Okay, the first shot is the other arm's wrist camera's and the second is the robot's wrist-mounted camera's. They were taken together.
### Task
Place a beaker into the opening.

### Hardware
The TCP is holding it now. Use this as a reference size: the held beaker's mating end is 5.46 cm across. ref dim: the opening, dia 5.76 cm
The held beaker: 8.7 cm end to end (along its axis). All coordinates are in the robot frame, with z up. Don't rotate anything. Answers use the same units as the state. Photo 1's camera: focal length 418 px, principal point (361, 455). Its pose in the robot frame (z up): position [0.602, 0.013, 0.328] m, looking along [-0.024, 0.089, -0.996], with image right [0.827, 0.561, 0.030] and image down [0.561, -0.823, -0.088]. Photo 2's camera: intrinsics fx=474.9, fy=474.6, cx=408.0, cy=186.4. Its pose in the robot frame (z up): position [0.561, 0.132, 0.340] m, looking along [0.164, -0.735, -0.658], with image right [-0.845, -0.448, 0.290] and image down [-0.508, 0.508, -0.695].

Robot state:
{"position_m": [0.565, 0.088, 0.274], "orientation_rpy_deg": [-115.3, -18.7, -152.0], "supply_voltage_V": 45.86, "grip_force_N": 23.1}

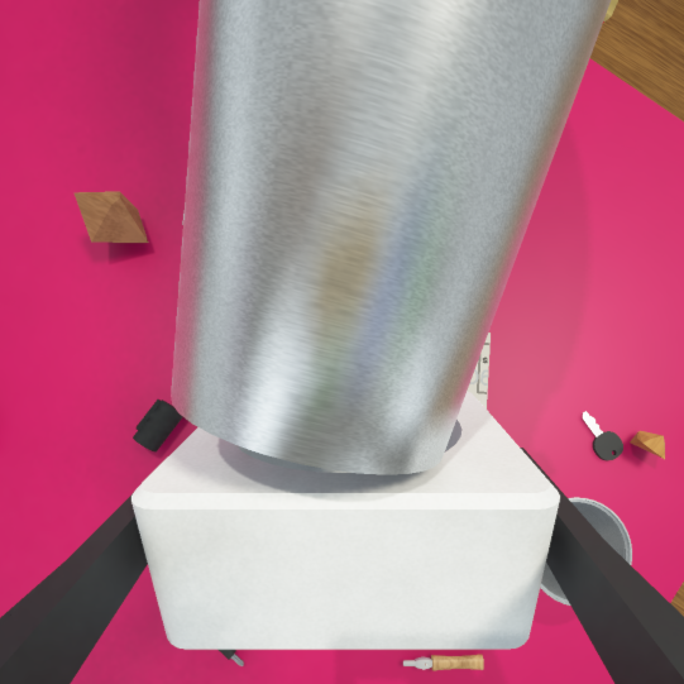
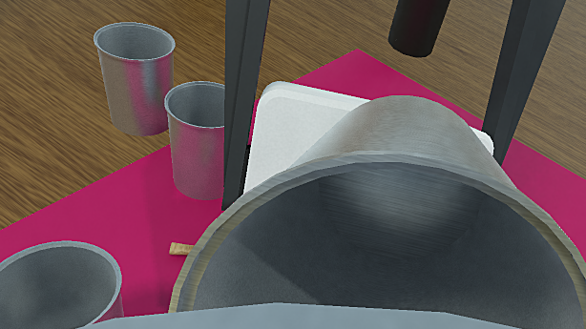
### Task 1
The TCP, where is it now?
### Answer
[0.565, 0.088, 0.274]
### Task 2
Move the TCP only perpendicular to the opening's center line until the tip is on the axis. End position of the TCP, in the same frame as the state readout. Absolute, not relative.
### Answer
[0.565, 0.099, 0.258]
